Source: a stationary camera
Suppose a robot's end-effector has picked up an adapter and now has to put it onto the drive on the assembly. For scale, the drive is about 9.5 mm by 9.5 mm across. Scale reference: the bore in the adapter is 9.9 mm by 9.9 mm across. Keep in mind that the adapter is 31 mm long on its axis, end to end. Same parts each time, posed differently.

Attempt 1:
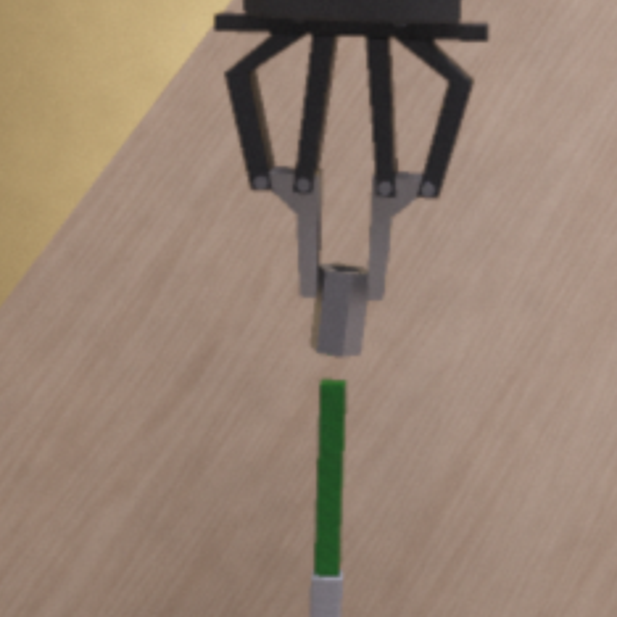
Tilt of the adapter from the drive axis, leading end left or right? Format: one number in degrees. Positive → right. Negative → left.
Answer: -5
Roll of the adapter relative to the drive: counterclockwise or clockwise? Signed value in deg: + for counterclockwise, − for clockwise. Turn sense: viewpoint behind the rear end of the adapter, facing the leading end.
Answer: +20
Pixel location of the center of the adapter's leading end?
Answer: [335, 350]

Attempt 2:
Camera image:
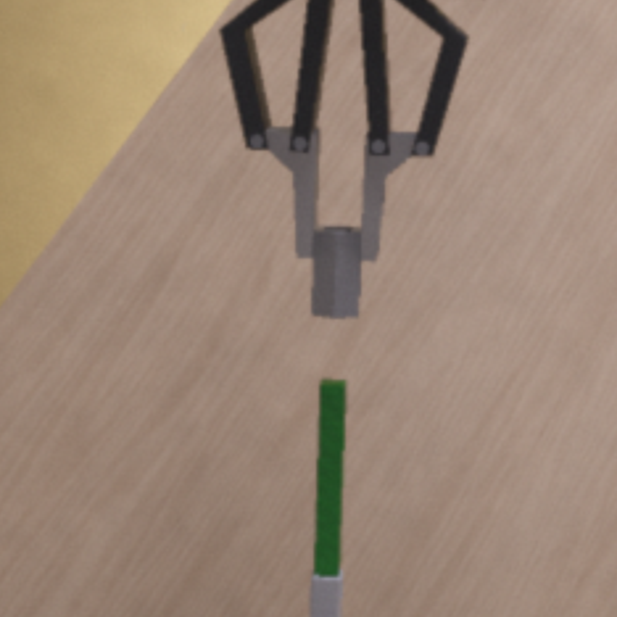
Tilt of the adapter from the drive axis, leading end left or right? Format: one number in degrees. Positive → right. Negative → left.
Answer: 0
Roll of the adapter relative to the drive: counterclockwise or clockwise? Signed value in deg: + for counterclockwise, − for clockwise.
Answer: 0
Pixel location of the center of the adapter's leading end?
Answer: [335, 314]

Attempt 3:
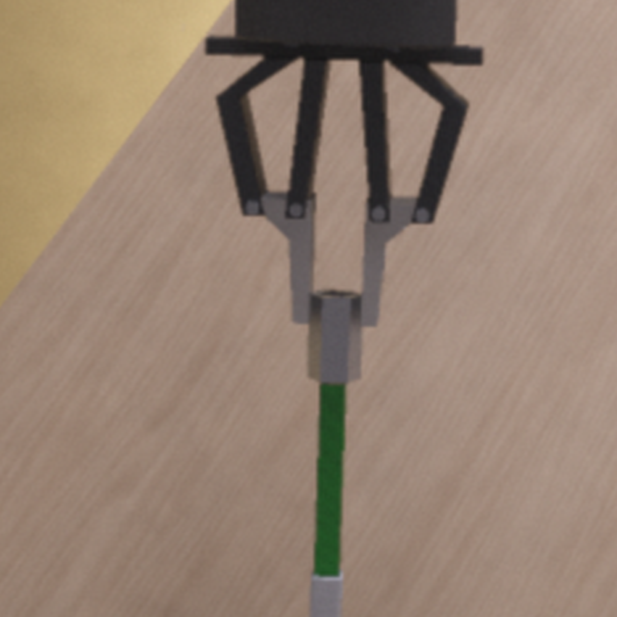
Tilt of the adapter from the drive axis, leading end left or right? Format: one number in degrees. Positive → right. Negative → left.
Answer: 0
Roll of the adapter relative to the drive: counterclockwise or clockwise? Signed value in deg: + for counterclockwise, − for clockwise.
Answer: -26
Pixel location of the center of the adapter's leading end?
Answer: [333, 377]

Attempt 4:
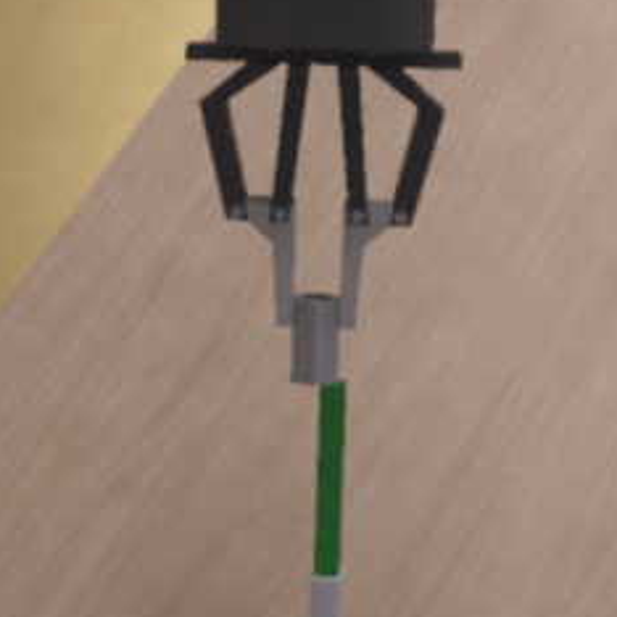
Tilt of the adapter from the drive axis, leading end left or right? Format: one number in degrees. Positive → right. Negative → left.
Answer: 0
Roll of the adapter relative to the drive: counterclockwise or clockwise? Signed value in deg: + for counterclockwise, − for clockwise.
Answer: +4
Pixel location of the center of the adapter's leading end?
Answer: [314, 380]

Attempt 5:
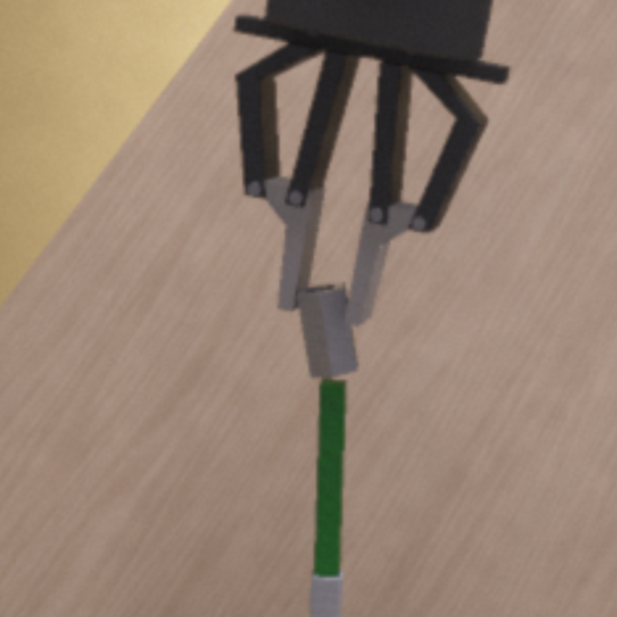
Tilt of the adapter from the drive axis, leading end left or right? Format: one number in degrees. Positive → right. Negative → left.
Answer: +11
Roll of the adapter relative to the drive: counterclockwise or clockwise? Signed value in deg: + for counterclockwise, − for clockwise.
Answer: 0
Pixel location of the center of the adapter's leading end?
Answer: [334, 371]

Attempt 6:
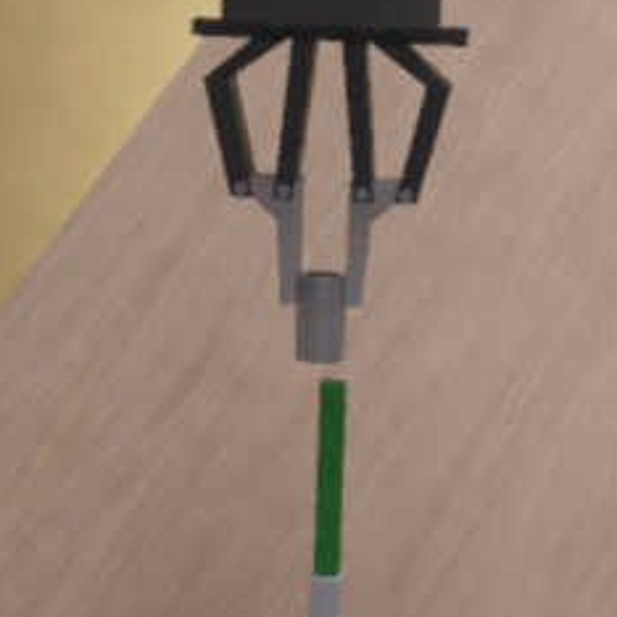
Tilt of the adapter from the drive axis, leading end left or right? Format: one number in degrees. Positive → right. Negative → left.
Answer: 0
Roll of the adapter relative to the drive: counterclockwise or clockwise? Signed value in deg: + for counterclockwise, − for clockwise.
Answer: -4
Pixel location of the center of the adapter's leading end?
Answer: [320, 358]

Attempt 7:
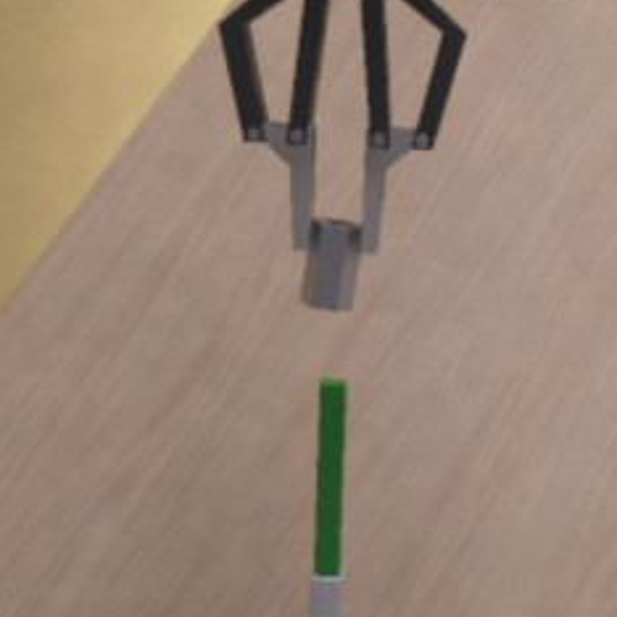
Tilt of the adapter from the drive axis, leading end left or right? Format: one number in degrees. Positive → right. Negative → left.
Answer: -7
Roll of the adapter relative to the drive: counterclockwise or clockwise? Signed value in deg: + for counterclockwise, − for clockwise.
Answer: +28
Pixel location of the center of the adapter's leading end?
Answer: [325, 305]

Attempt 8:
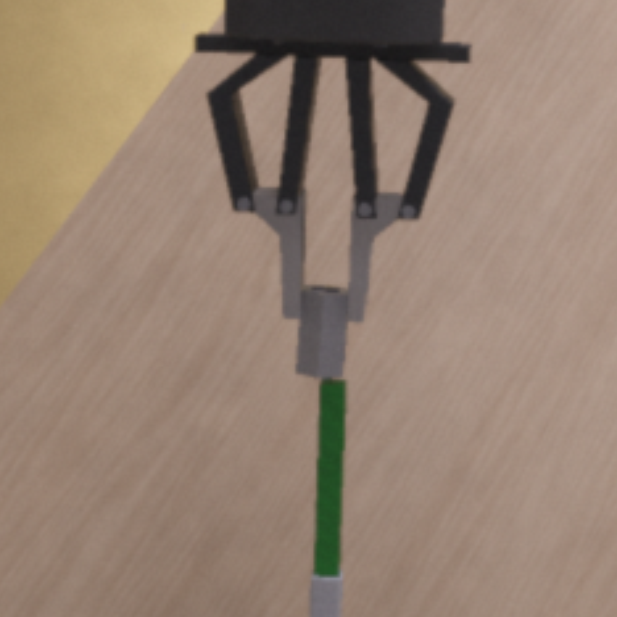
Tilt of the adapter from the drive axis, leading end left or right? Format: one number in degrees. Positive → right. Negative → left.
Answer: -3
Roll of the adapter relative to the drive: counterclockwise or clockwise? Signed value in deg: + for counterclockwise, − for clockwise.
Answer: 0
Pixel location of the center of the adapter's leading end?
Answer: [319, 372]
